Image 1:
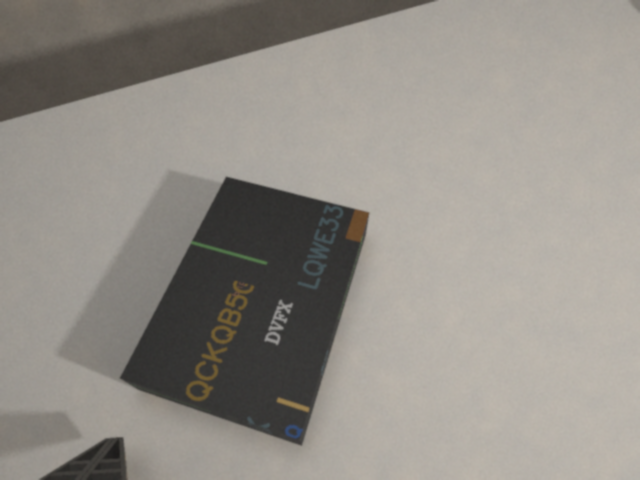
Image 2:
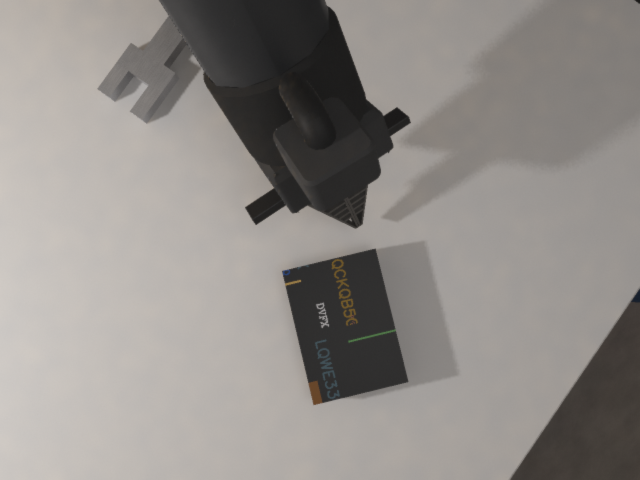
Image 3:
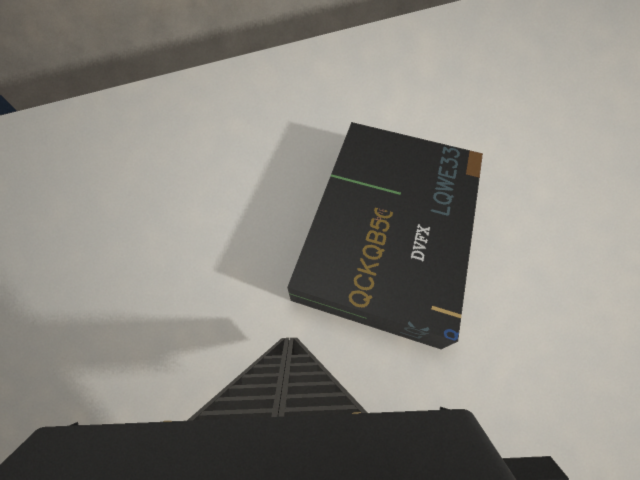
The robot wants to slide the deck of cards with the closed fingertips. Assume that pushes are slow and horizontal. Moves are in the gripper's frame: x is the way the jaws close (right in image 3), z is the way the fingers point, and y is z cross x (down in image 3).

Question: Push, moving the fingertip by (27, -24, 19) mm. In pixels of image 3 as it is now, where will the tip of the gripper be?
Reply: (353, 269)

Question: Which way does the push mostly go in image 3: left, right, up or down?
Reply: up

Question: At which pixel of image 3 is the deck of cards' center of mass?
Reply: (391, 223)

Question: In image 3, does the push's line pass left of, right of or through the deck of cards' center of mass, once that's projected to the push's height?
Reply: Through it

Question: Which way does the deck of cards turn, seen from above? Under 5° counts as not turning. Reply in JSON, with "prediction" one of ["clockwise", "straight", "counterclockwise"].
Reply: {"prediction": "straight"}

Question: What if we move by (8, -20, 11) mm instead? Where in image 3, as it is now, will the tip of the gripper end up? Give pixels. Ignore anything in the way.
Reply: (308, 287)

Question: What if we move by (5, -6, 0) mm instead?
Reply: (303, 331)
